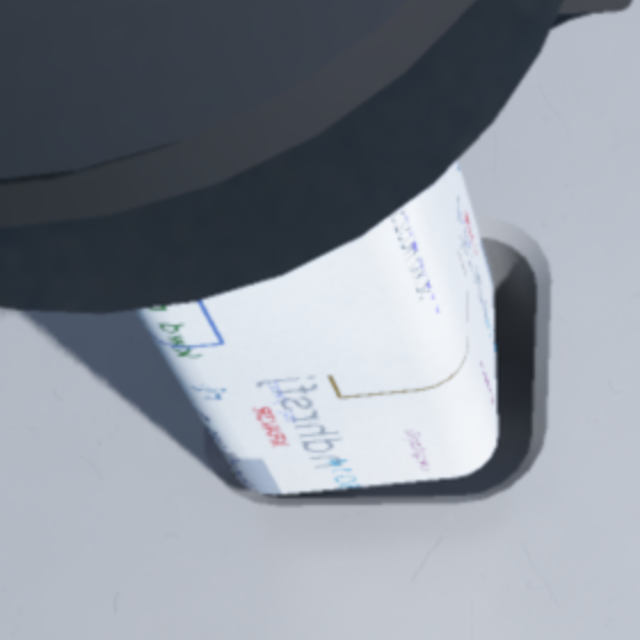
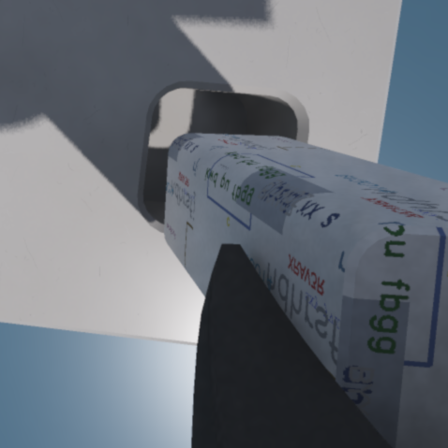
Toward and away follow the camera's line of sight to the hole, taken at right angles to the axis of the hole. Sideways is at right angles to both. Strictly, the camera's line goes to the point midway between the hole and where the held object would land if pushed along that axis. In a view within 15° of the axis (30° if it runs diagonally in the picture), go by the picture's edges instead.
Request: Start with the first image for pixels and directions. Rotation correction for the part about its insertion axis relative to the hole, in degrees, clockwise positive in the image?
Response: +4

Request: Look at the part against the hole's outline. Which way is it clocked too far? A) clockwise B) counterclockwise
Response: B

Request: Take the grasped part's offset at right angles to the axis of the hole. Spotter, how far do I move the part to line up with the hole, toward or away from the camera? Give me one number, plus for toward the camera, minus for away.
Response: -6.8 mm

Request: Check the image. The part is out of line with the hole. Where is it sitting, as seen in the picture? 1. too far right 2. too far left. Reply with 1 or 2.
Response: 2

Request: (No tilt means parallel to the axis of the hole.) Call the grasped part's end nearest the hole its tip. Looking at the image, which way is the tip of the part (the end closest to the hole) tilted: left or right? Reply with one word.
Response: right
